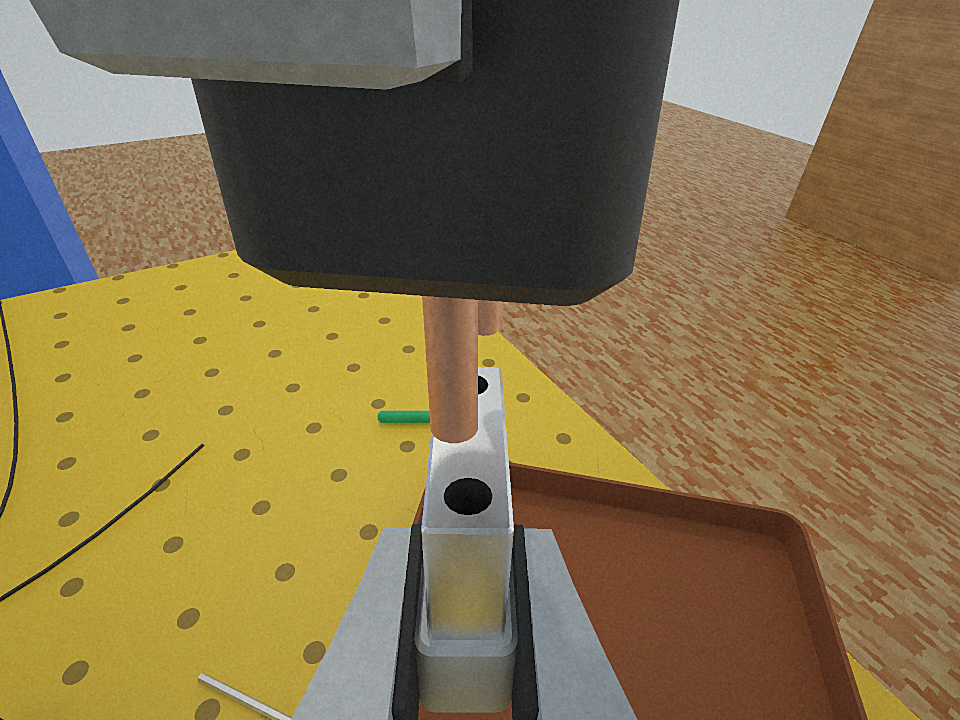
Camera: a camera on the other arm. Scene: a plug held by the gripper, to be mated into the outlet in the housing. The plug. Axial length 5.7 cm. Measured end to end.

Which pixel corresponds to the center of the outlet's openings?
(468, 433)
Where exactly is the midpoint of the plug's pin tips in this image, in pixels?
(471, 372)
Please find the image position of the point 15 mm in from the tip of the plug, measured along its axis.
(470, 238)
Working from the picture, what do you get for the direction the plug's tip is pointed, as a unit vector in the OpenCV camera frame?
[0.00, 0.83, 0.55]
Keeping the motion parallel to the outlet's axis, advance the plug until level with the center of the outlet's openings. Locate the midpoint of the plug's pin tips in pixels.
(470, 433)
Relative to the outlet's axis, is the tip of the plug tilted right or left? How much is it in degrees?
1 deg right
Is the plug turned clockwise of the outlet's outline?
Yes.
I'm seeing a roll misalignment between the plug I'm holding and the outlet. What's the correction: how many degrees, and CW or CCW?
9° CCW
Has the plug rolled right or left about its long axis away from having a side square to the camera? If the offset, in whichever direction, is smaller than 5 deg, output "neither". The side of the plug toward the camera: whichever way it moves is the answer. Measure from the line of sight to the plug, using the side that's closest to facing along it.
left
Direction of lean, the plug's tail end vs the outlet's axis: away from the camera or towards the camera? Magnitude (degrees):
0 deg
